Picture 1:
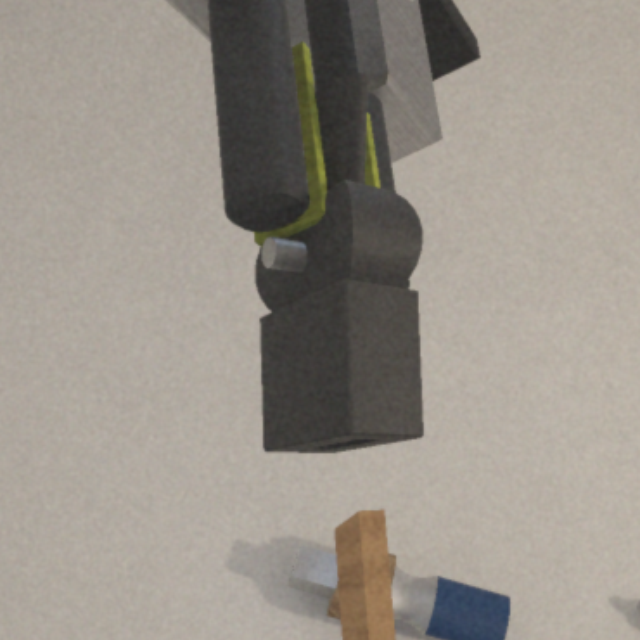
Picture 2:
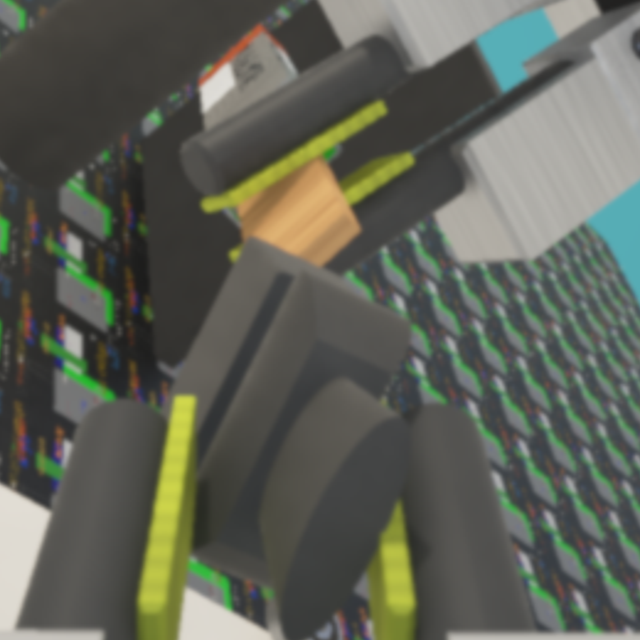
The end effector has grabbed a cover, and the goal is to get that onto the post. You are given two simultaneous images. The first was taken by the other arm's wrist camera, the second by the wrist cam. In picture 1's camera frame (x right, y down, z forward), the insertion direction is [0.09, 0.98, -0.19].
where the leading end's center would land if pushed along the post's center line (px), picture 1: (346, 530)
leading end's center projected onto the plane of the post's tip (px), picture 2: (243, 314)
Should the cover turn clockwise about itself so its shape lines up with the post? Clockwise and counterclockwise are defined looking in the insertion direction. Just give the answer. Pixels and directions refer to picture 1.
yes
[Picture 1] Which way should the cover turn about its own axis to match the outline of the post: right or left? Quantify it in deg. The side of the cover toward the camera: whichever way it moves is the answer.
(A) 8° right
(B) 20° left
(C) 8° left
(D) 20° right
B
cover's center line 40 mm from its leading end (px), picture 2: (335, 510)
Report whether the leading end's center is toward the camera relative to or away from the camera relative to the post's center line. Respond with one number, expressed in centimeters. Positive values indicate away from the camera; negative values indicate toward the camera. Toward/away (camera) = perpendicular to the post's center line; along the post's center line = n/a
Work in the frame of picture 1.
0.87
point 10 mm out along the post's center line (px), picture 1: (351, 432)
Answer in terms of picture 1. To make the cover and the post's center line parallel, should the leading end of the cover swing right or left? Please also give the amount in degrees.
right, 2°
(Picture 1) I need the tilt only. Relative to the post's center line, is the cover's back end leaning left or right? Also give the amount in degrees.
right, 2°
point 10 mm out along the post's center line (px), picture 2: (317, 293)
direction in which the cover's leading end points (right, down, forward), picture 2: [-0.20, -0.05, 0.98]
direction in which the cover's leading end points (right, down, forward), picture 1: [0.04, 1.00, -0.07]
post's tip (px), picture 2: (307, 262)
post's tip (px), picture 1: (358, 519)
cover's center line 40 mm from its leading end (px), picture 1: (329, 127)
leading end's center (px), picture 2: (248, 351)
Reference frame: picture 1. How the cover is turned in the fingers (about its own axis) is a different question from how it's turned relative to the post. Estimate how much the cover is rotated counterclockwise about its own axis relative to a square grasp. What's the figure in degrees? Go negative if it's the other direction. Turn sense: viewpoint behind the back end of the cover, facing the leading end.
-26
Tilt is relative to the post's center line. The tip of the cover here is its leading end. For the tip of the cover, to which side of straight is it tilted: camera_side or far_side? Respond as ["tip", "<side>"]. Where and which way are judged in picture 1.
["tip", "far_side"]
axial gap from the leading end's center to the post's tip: 1.05 cm
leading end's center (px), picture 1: (339, 445)
